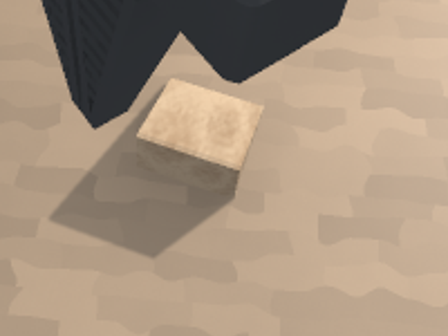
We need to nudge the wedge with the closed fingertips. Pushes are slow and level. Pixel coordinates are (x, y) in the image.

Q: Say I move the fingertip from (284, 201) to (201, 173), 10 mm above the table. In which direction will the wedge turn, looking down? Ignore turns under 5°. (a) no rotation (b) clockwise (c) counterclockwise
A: b
